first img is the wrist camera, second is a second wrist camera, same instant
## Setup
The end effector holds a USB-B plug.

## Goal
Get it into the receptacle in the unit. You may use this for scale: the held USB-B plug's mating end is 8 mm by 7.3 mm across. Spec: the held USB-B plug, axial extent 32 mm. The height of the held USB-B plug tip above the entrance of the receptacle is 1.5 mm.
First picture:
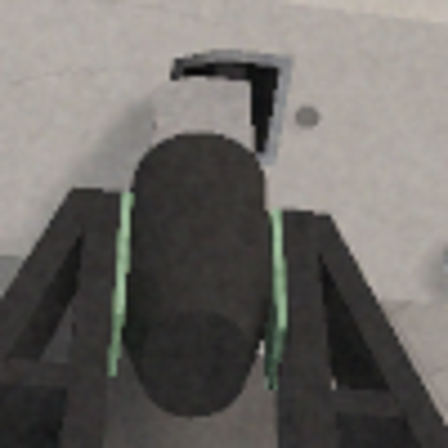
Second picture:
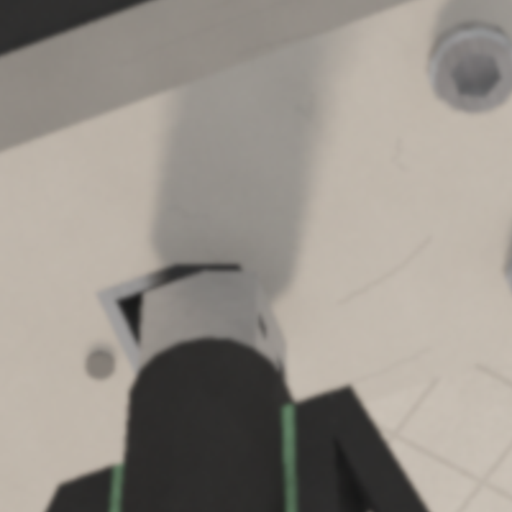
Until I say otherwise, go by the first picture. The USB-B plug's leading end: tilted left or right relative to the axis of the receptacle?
Left
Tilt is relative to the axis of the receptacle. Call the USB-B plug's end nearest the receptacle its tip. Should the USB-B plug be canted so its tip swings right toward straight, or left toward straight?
Right
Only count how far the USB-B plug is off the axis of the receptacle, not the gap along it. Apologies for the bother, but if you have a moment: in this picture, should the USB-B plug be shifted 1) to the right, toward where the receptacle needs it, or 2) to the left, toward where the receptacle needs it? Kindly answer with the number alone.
1
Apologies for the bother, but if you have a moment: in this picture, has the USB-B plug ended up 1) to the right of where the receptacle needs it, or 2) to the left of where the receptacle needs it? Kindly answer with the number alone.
2
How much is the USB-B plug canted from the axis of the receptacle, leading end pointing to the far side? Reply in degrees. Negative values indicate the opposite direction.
0
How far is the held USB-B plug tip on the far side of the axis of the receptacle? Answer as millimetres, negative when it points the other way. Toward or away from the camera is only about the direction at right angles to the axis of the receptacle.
1
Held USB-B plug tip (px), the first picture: (197, 119)
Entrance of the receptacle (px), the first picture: (226, 105)
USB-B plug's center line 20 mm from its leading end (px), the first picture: (196, 261)
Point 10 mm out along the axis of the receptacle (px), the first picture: (223, 170)
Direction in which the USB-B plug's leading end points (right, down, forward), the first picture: [-0.07, -0.44, 0.89]
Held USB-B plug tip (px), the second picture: (218, 322)
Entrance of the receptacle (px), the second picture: (192, 331)
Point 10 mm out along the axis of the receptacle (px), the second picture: (193, 409)
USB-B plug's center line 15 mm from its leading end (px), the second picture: (217, 446)
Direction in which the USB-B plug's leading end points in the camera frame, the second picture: [-0.07, -0.44, 0.89]
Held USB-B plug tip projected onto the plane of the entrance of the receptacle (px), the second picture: (218, 311)
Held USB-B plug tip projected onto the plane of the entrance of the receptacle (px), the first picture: (198, 109)
